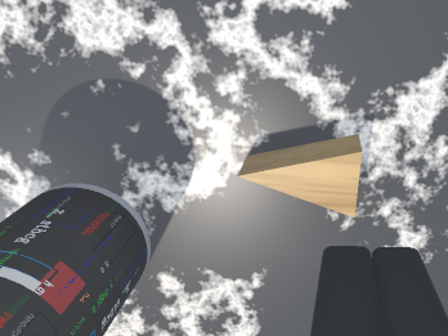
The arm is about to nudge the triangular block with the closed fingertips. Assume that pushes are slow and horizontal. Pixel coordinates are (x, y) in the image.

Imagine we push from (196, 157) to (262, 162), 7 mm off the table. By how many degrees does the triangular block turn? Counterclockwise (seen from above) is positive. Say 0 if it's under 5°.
0
